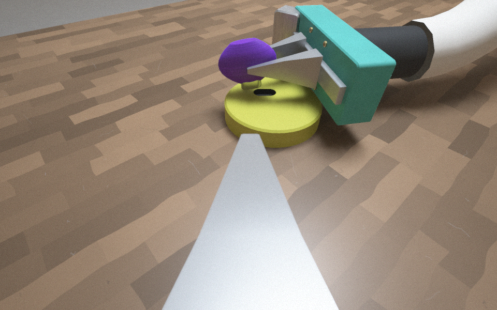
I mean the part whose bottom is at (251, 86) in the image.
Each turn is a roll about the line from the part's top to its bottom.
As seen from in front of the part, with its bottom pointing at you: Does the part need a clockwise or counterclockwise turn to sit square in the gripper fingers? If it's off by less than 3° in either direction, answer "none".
clockwise
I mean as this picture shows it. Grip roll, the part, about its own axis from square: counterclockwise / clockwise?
clockwise
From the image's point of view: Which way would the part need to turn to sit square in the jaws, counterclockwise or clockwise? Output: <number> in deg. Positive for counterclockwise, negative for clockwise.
9.1
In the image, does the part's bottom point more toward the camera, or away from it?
away
